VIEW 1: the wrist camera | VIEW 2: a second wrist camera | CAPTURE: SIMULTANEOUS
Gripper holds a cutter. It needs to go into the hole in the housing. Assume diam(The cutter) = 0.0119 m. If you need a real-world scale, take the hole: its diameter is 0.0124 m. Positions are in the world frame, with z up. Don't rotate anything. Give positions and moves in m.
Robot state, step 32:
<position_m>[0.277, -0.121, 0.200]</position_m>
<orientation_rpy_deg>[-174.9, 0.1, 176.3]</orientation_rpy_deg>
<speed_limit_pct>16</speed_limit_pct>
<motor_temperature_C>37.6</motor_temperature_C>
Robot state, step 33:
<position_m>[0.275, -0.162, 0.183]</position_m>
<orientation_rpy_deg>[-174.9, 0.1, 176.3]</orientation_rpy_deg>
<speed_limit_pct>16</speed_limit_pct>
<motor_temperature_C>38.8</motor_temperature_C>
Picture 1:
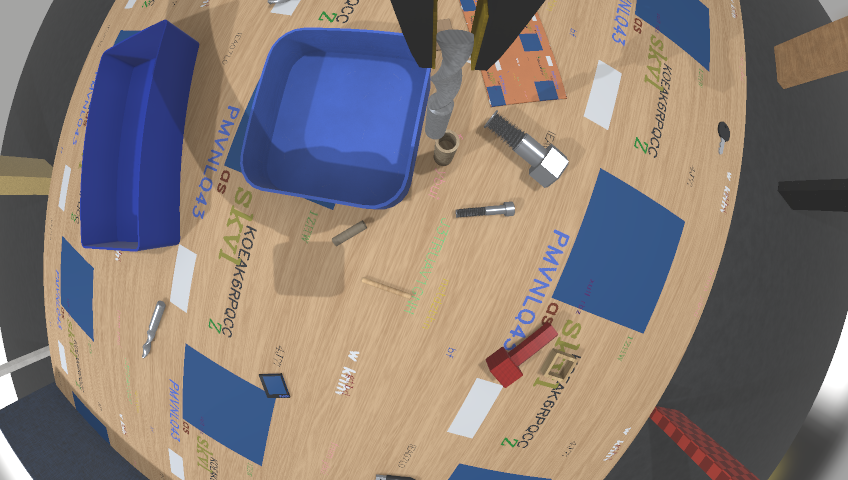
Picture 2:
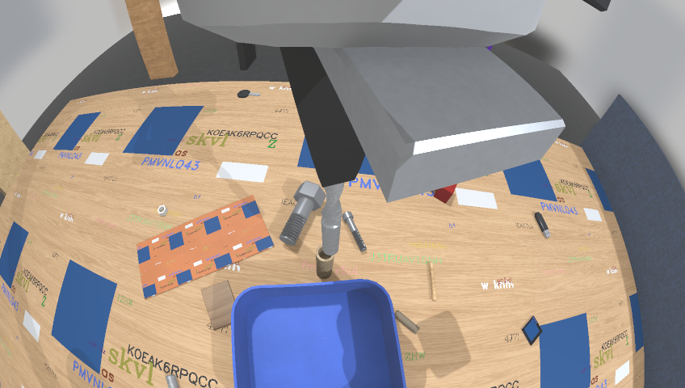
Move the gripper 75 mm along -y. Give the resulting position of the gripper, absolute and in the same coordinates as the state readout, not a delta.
[0.275, -0.237, 0.183]
